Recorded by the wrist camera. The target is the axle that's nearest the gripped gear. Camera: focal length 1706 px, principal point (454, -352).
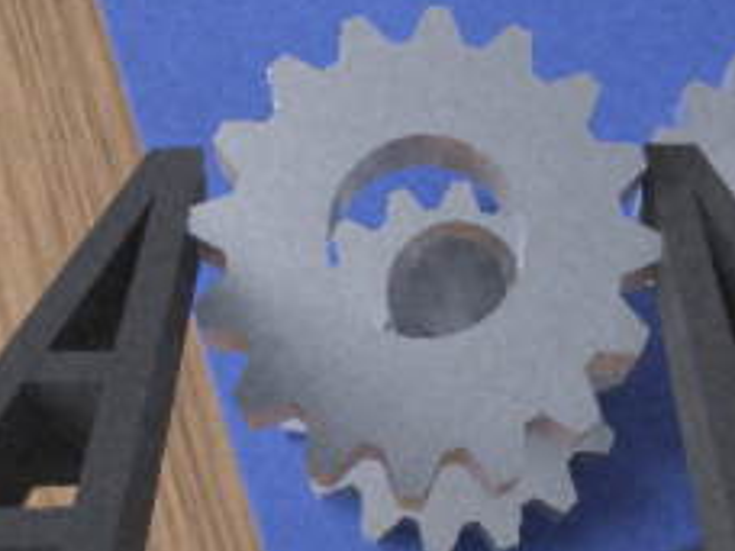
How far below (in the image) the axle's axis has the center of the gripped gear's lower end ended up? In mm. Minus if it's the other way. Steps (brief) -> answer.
Bottom at (423, 260), axle at (456, 288)
Gap along the axis ≈ 11.8 mm
Pushed straight on, it lands at (423, 291)
Its miss has a component of 3.1 px toward the bottom of the picture
Scale that way ≈ 11.57 px/mm
Offset = 3.1 / 11.57 = 0.3 mm
So: 0.3
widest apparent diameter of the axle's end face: 102 px
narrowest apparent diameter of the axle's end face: 97 px
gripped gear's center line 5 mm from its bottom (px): (424, 246)
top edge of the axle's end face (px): (456, 237)
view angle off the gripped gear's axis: 13°
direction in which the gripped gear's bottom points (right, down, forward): [-0.04, 0.54, 0.84]
